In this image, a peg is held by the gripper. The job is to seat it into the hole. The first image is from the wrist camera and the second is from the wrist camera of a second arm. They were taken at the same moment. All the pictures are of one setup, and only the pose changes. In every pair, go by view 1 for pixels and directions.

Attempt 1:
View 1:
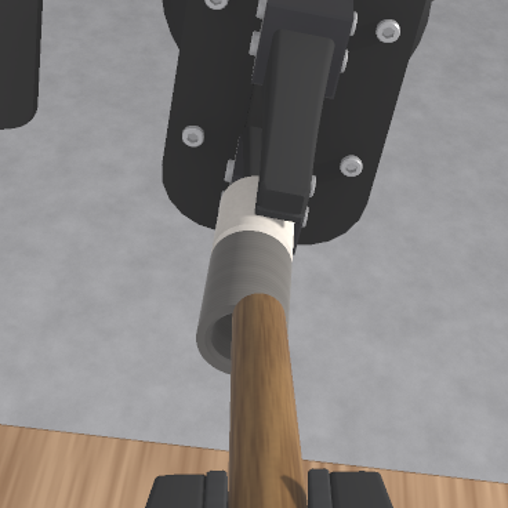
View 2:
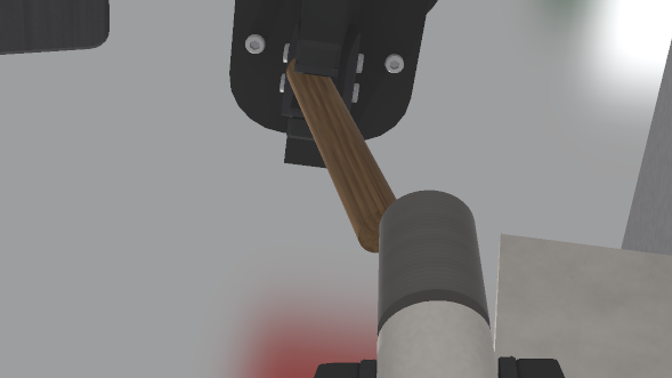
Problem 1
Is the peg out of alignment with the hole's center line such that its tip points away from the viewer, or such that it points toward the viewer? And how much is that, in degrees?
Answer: away, 17 degrees

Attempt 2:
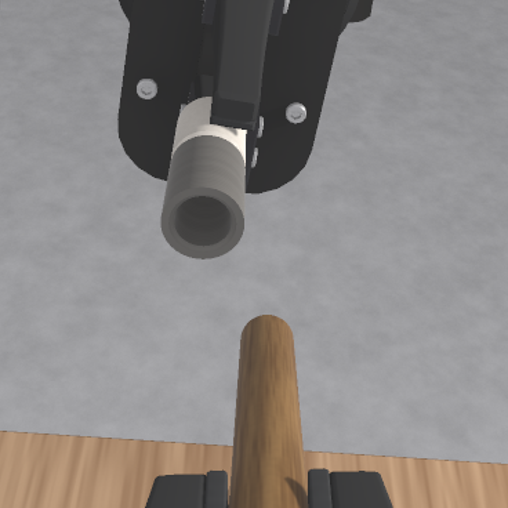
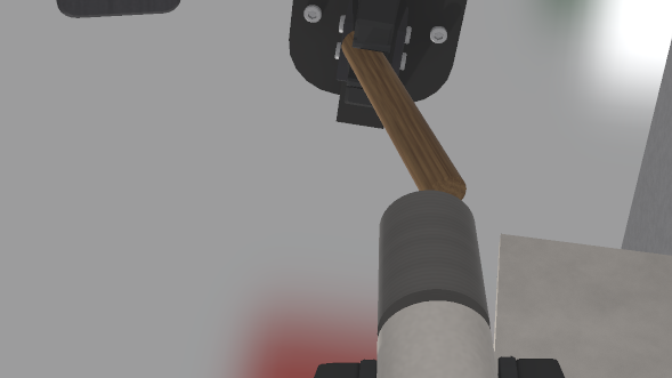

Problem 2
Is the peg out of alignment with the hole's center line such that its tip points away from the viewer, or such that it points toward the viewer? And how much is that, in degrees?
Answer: away, 18 degrees

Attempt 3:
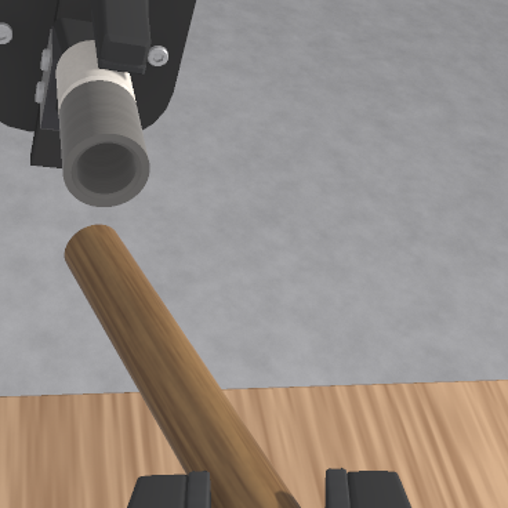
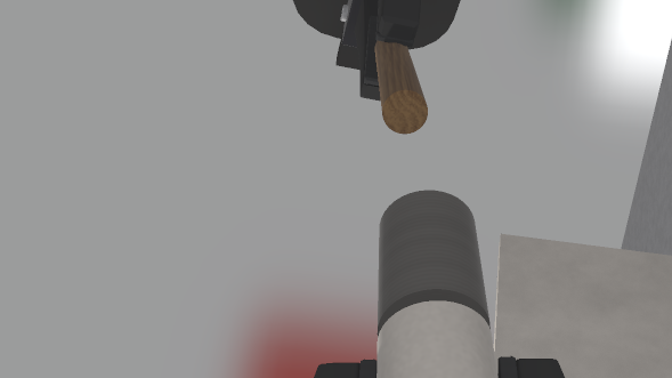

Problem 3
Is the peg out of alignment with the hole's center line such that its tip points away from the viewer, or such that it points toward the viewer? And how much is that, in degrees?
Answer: toward, 1 degree
